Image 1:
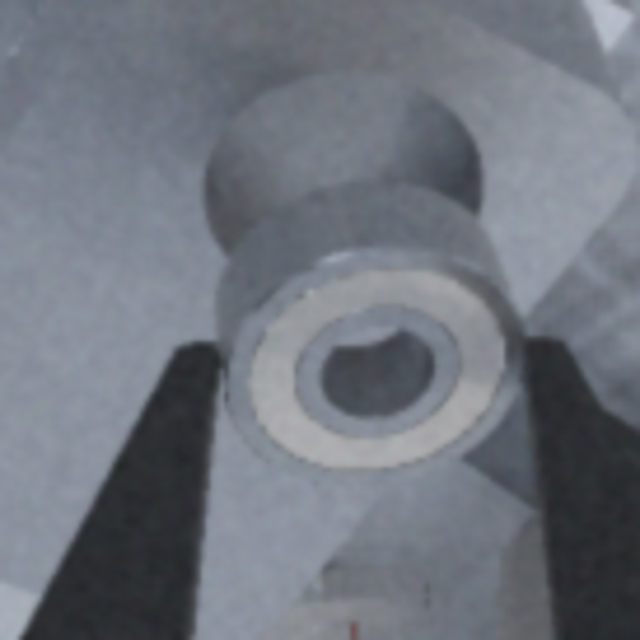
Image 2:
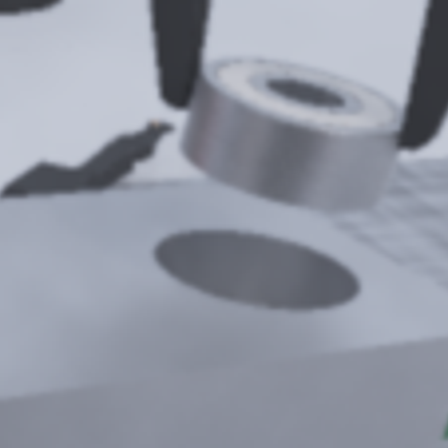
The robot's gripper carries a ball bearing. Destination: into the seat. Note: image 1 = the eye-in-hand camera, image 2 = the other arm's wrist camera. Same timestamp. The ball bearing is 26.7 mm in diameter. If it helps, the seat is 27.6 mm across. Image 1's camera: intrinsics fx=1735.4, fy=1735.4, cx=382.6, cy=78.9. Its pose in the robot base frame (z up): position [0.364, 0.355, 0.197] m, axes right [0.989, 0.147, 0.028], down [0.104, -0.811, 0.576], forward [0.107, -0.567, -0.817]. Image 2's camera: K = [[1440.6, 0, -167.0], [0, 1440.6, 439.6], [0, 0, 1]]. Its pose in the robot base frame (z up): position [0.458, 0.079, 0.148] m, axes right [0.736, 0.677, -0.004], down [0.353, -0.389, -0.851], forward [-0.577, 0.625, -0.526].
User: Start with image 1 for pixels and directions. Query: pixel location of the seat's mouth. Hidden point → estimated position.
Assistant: [344, 193]
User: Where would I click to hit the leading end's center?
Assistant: [359, 302]
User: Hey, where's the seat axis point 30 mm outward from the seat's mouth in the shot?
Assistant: [365, 398]
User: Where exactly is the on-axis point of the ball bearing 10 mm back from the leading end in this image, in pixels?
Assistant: [377, 373]
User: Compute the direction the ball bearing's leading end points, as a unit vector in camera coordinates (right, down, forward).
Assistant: [-0.17, -0.50, 0.85]
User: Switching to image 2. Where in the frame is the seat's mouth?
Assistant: [255, 267]
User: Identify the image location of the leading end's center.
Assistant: [279, 167]
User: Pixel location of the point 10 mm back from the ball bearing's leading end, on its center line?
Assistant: [305, 93]
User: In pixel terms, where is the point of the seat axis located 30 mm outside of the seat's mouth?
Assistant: [309, 45]
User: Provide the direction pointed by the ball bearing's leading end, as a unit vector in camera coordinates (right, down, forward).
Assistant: [-0.16, 0.83, 0.53]
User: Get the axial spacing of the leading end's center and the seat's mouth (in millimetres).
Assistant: 14.7
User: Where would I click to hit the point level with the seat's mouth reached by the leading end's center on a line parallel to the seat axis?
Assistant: [254, 272]
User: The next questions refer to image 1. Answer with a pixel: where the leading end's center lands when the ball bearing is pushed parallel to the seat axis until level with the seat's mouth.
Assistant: [350, 209]
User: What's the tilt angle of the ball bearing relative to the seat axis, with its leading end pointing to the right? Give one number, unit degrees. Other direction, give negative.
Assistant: -5.2
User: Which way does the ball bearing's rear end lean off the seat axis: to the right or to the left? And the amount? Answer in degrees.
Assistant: 5.2° right
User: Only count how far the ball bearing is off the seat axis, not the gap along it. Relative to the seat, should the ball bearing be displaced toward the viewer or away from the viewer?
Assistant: Toward the viewer
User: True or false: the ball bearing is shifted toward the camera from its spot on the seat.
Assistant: False
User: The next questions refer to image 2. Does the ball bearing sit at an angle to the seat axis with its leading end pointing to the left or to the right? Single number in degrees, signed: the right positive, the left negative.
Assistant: -5.1
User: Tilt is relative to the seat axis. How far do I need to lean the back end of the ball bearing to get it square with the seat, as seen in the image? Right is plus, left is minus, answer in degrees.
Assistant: -5.1°
